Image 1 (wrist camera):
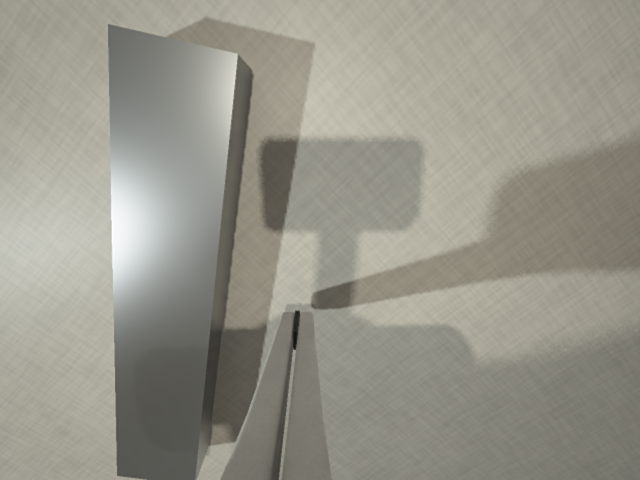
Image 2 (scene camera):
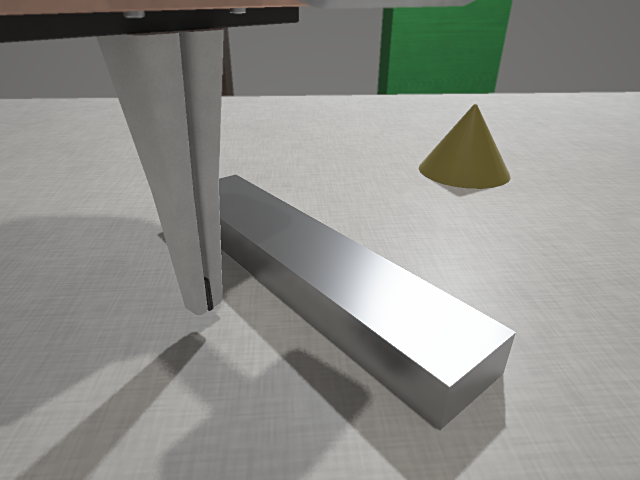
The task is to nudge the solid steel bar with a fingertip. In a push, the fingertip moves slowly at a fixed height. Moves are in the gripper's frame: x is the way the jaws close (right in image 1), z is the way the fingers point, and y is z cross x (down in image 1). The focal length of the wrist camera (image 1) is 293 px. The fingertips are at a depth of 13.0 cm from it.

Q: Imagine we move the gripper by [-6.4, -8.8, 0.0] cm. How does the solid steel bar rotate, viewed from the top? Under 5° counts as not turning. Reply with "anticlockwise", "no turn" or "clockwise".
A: anticlockwise
